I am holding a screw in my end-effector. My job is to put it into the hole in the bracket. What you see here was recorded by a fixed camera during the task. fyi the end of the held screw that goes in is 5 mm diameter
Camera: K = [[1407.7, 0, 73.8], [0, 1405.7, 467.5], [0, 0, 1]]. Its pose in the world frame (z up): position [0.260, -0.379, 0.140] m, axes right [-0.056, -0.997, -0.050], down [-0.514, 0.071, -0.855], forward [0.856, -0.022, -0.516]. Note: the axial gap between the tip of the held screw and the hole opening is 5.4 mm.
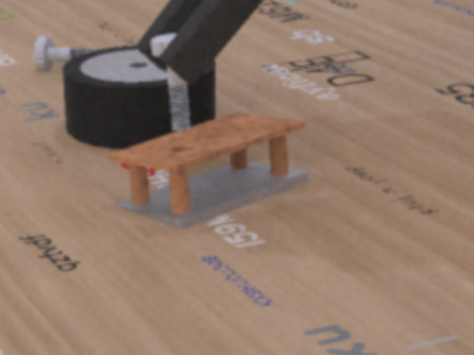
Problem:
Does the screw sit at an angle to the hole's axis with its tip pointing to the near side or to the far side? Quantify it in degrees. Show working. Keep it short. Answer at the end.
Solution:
If it were straight, the screw would be seen about 77° from end-on
It's seen about 77° from end-on
Its tail end leans 77 - 77 = 0°
So: 0°

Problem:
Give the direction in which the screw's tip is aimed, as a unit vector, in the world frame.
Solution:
[-0.08, -0.06, -0.99]

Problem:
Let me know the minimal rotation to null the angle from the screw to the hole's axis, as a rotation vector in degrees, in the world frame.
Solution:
[0, 0, 0]

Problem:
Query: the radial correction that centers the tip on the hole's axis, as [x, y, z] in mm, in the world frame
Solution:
[-0.1, 0.1, 0.0]
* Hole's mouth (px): (182,148)
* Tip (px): (181,128)
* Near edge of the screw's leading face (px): (181,130)
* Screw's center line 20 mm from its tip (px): (174,53)
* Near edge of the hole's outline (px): (183,150)
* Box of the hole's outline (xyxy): [172, 145, 193, 151]
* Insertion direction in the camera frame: [0.12, 0.89, 0.44]
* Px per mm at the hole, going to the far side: 0.9
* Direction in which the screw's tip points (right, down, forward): [0.12, 0.89, 0.44]
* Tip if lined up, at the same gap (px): (181,128)
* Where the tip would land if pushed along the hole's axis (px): (183,148)
